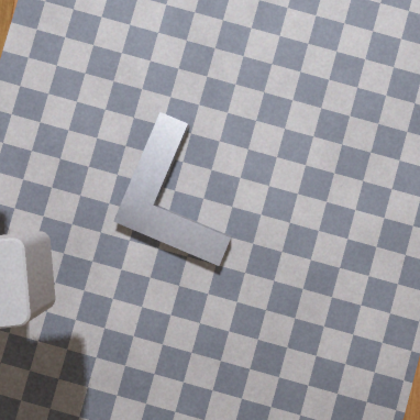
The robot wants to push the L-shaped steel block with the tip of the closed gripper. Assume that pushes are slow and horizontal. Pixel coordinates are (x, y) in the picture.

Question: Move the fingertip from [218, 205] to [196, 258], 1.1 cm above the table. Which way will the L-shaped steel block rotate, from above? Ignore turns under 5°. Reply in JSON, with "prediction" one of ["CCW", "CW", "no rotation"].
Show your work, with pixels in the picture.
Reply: In the picture, it goes mostly down.
The center of mass is at [166, 198].
The push's line passes right of the center of mass.
Pushing down, right of the center of mass, turns it clockwise.
Answer: {"prediction": "CW"}
